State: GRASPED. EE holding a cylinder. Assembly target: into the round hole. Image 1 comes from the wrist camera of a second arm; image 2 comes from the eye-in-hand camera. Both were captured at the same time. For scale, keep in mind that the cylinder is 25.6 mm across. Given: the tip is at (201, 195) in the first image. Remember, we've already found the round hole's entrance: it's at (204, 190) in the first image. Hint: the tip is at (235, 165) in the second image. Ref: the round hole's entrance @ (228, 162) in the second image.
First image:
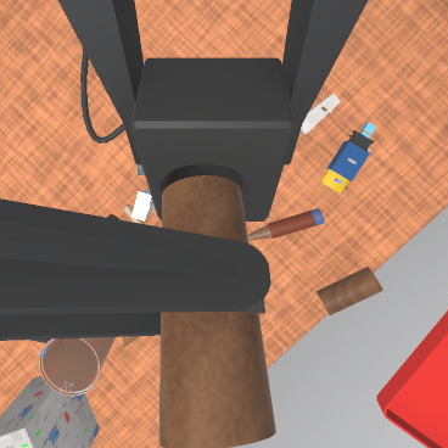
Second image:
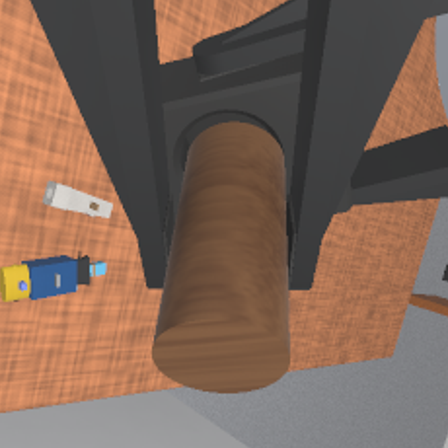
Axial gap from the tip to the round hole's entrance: 3.4 mm
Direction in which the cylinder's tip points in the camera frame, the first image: [-0.08, -0.83, 0.56]
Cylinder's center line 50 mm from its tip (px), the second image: (223, 320)
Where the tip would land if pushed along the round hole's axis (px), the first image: (202, 186)
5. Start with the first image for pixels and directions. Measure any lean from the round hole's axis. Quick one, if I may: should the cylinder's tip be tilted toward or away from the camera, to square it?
Away
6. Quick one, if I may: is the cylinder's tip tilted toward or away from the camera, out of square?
Toward
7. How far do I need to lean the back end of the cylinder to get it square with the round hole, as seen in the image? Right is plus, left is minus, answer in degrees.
-4.7°
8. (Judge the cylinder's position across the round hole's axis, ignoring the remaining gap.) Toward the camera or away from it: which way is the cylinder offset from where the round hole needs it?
Toward
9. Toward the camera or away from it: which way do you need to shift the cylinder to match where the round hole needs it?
Away
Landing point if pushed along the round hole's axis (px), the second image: (235, 158)
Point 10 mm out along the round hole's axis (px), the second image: (228, 183)
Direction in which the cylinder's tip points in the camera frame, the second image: [0.05, -0.75, 0.66]
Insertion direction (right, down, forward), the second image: [0.00, -0.69, 0.73]
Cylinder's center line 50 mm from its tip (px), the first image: (214, 385)
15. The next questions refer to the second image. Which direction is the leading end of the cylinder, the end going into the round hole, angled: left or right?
right
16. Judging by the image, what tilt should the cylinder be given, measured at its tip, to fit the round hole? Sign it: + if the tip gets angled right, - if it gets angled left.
-2.9°
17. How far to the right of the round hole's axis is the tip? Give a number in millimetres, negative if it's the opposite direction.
1.9
